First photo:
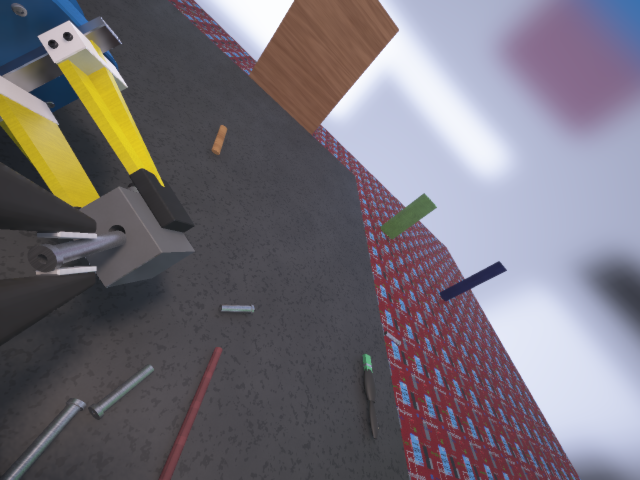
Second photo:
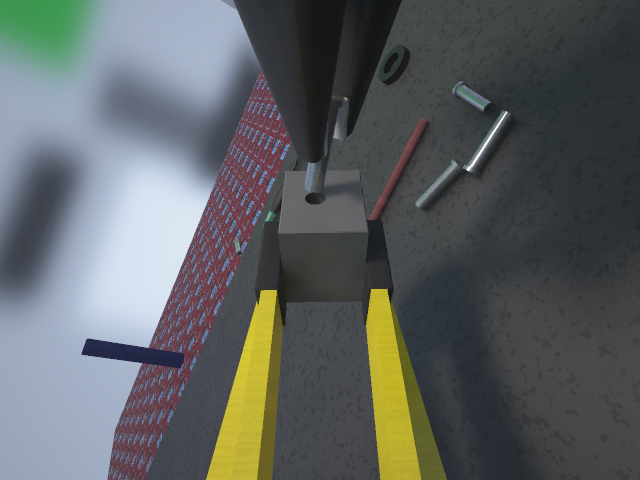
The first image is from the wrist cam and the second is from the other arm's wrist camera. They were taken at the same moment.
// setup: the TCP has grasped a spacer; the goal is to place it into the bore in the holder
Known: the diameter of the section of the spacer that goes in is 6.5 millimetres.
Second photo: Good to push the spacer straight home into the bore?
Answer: Not yet. Swing the spacer's rear end 11° left and 10° closer to the camera, pivoting on its tip. Shift the spacer 3 mm closer to the camera. Then push it straight in.
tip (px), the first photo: [118, 238]
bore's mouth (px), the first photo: [116, 232]
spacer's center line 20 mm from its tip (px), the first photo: [75, 249]
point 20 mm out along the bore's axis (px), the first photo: [76, 229]
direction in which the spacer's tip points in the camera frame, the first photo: [-0.02, -0.22, 0.98]
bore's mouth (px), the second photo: [315, 198]
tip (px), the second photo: [313, 188]
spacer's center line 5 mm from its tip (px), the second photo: [316, 175]
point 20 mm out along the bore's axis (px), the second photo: [313, 146]
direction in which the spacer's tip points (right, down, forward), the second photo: [-0.18, 0.83, 0.53]
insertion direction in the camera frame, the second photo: [0.01, 0.73, 0.68]
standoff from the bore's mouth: 2 mm
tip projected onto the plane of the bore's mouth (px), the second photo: [313, 192]
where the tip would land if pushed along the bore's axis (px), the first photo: [122, 238]
